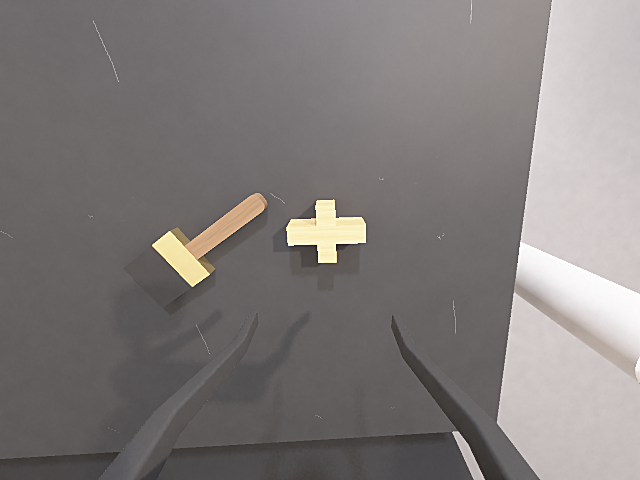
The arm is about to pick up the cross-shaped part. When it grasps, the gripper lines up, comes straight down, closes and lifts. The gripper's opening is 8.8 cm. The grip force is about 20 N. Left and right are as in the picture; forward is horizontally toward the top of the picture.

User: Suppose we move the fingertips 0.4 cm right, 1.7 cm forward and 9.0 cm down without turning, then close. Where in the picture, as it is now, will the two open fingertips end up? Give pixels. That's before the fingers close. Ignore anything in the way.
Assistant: (284, 247) and (374, 248)

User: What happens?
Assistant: It's held firmly, and lifts cleanly.

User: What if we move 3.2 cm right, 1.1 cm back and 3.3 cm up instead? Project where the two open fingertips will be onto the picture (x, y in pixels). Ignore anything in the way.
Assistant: (301, 373) and (465, 377)

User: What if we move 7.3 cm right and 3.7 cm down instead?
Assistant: (361, 291) and (473, 293)

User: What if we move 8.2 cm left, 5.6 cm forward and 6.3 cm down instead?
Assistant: (175, 213) and (279, 214)

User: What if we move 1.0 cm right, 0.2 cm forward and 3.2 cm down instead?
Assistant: (281, 291) and (394, 293)

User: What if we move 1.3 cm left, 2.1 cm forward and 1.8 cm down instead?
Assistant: (243, 276) and (369, 279)

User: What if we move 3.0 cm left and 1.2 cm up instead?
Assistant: (203, 329) and (346, 333)

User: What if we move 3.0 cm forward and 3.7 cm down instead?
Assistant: (267, 255) and (383, 257)

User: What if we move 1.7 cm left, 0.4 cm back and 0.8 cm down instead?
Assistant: (236, 314) and (362, 317)
